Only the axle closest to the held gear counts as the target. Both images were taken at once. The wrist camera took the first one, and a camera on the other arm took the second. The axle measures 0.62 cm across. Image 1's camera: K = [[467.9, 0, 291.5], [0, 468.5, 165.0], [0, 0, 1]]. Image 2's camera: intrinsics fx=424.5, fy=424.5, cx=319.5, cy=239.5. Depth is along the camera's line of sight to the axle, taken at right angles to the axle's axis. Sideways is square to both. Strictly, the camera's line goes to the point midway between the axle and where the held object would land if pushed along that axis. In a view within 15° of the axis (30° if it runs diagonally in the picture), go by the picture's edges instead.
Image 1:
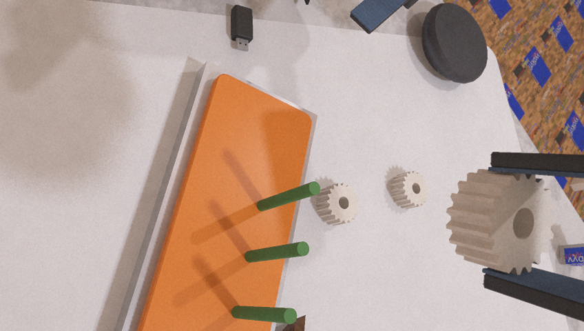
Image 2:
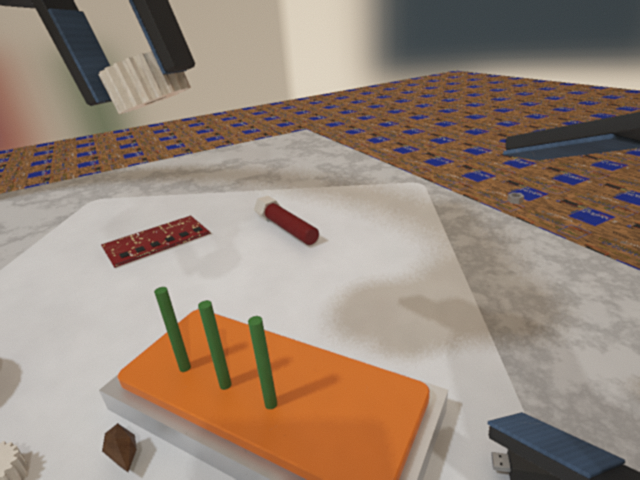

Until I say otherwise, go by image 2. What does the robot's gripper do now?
Tilt the held gear's back end 12° right and 12° toward the camera, pivoting on its leading end. Shift the held gear 1 mm left and 2 mm away from the camera. Then push it straight on.

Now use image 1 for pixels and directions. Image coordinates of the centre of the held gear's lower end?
x=480, y=215

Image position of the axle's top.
x=303, y=248

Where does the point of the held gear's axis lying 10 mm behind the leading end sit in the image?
x=512, y=221

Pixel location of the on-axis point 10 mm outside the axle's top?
x=316, y=246

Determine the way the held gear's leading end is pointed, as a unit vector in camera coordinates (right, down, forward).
[-0.47, -0.05, 0.88]

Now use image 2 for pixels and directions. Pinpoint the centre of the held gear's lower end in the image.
x=155, y=100

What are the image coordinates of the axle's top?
x=204, y=304

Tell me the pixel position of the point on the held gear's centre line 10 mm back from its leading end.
x=141, y=71

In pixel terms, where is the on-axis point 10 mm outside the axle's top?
x=200, y=285

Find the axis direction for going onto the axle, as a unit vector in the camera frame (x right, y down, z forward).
[0.08, 0.87, 0.48]

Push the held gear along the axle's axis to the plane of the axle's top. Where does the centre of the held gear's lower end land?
x=207, y=305

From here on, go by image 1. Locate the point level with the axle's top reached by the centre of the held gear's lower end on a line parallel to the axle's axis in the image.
x=304, y=244
